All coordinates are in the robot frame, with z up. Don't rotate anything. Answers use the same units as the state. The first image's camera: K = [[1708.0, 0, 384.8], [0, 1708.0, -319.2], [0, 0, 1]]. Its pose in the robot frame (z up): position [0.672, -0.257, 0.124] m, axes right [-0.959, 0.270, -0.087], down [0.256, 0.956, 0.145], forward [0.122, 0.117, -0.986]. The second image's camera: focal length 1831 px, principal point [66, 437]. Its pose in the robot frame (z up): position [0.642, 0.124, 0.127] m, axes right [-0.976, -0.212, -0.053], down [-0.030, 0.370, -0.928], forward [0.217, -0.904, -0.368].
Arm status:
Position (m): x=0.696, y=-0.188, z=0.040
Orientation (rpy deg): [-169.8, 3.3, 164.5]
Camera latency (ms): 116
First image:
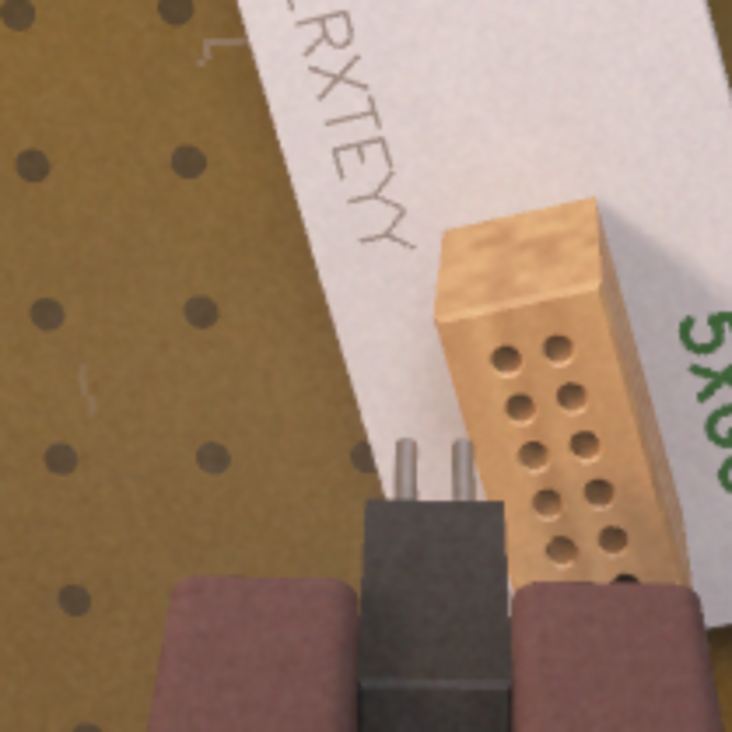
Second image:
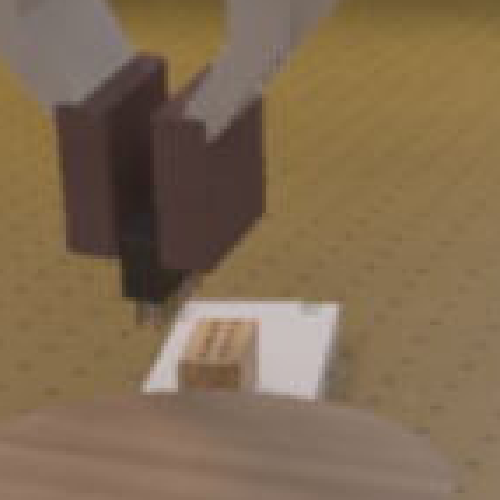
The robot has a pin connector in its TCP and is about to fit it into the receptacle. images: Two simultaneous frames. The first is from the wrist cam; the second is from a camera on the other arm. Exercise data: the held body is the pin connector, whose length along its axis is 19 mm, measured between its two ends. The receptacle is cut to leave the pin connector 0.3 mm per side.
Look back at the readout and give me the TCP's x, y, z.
x=0.696, y=-0.188, z=0.040
